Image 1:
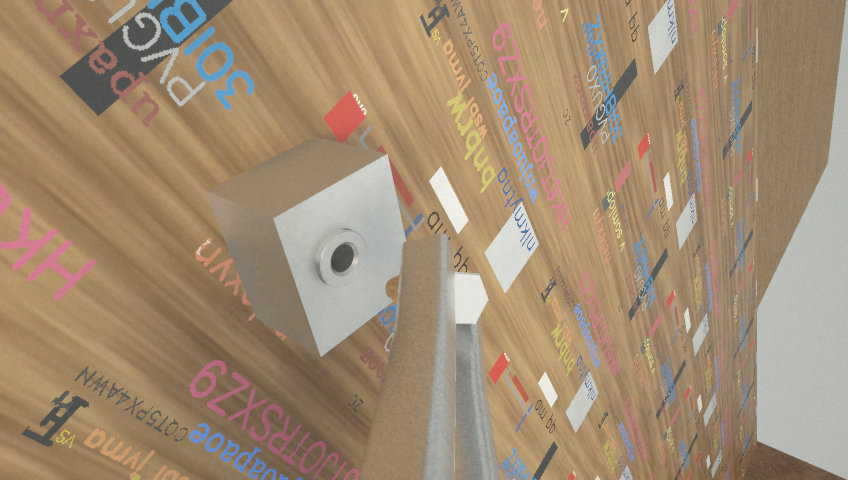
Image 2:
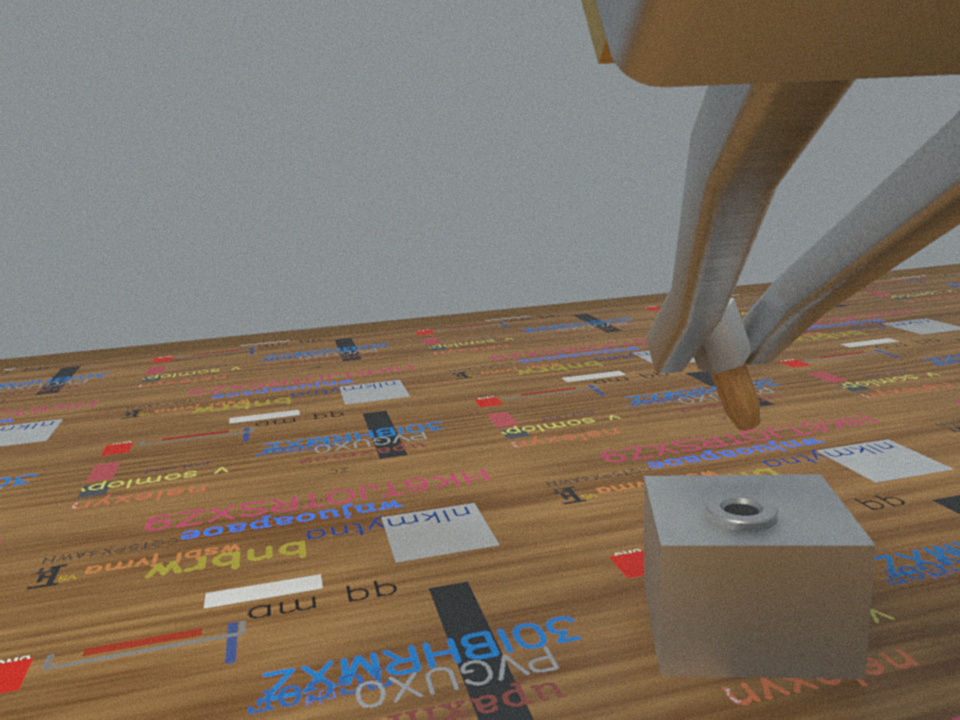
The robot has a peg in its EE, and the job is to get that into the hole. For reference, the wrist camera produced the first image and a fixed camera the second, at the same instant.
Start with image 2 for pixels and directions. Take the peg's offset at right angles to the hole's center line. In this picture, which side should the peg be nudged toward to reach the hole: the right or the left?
It should be nudged toward the left.
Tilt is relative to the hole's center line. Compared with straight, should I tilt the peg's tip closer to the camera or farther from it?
Closer to the camera.
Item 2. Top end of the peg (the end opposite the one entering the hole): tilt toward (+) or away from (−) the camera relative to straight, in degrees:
12°
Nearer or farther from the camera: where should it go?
farther
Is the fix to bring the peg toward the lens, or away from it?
Away from the lens, 2.1 mm.
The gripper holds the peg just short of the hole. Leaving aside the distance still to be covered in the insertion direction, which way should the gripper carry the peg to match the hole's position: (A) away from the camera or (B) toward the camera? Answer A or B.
A
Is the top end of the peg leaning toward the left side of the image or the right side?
Left side
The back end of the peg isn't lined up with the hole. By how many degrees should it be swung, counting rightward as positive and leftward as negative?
+18°
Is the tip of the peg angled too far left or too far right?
Too far right
